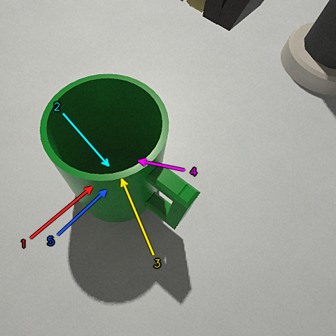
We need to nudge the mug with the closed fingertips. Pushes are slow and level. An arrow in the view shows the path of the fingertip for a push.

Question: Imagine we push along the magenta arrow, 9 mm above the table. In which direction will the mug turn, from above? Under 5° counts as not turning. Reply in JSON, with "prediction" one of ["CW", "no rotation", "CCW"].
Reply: {"prediction": "CCW"}

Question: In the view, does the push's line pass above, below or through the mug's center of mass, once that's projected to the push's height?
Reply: Above it

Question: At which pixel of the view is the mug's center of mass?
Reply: [120, 167]
